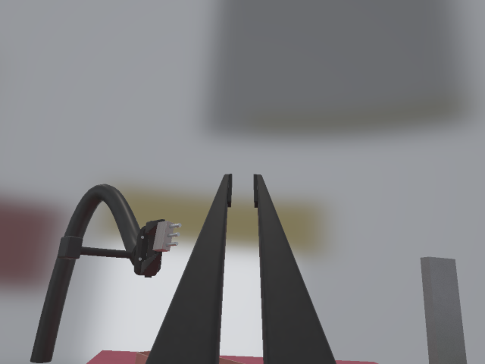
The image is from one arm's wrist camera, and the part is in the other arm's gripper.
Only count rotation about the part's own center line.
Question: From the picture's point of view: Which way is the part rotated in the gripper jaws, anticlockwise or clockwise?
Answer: clockwise
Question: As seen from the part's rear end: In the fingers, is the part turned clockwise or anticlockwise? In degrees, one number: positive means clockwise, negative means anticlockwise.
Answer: -6.6
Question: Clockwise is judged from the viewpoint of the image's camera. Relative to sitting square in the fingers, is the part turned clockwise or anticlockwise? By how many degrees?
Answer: 6.6° clockwise
